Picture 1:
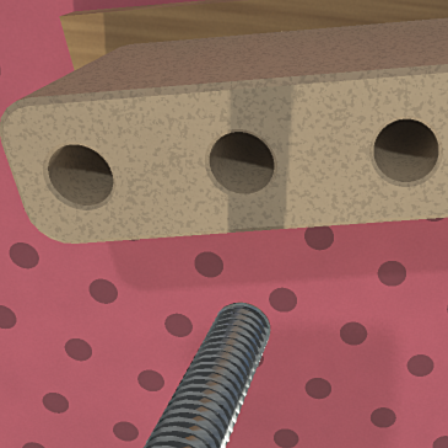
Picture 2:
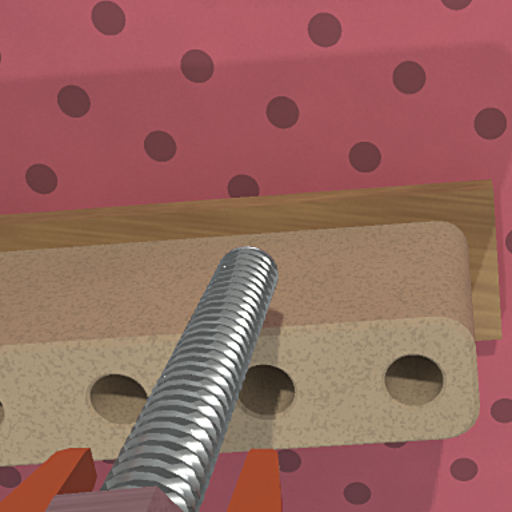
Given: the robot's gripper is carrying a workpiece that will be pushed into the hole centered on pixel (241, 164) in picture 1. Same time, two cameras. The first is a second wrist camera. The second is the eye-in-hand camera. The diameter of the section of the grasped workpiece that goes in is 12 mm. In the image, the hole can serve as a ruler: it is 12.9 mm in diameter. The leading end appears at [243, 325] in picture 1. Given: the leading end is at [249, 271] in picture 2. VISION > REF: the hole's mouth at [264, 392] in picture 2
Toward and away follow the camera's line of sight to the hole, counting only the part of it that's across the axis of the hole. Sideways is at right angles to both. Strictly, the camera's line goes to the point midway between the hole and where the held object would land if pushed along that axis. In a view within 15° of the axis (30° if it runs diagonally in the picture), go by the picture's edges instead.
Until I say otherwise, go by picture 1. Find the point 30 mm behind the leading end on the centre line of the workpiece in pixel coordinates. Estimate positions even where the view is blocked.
[202, 412]
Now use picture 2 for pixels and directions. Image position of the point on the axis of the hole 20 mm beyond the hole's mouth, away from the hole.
[242, 449]
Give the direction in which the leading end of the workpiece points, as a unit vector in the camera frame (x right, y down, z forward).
[-0.04, -0.36, 0.93]
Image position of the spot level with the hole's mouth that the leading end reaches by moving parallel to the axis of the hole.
[258, 255]
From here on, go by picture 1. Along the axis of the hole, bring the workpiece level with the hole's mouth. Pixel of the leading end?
[250, 306]
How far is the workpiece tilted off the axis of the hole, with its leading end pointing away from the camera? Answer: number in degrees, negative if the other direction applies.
1
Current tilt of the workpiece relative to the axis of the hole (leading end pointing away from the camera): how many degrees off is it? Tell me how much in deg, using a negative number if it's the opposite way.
1
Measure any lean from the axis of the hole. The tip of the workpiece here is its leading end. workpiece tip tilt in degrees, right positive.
3
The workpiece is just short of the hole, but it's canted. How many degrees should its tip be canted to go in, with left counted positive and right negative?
+3°
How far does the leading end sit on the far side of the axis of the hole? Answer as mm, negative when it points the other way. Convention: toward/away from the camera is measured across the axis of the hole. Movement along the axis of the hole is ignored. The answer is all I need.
29.5
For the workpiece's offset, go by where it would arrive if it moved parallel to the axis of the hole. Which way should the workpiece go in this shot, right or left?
It should go left.
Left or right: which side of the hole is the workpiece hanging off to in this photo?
right
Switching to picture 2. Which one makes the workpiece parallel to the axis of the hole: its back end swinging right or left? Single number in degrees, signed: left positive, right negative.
3
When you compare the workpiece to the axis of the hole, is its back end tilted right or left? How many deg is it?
right, 3°
